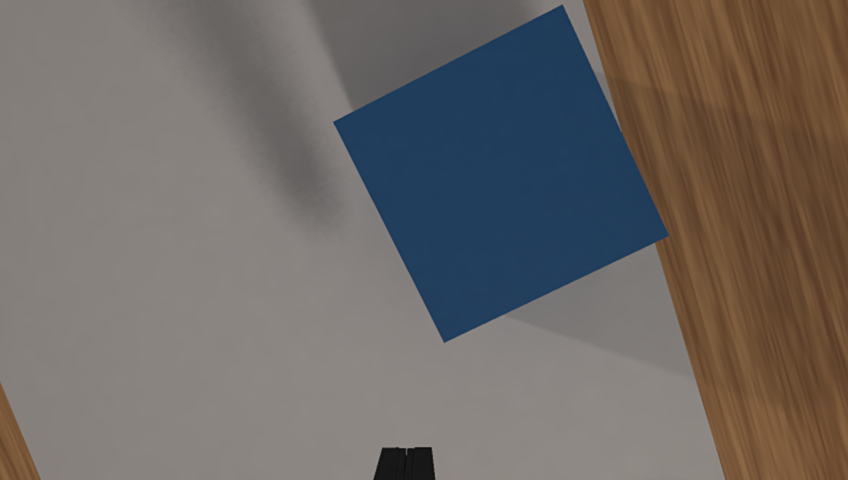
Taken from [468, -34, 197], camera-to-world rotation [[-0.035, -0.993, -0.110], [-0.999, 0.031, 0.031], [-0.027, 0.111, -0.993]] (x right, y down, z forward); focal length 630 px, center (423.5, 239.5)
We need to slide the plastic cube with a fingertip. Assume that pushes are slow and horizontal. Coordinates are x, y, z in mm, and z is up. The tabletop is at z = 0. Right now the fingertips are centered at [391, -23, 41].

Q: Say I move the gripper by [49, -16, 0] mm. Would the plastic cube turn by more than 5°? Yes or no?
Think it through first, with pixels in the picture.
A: The push goes from [407, 467] to [464, 278].
In the picture, it goes mostly up.
The center of mass is at [491, 177]. Projected to the push's height, it's at [495, 178].
The push's line passes through the center of mass.
Pushing up, through the center of mass, slides it with almost no turn.
Answer: No

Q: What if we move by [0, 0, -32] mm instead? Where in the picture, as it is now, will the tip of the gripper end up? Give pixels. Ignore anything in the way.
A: [413, 419]

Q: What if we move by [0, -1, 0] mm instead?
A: [410, 467]

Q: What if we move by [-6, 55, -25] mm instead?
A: [231, 452]

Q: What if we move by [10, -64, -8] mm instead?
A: [644, 414]
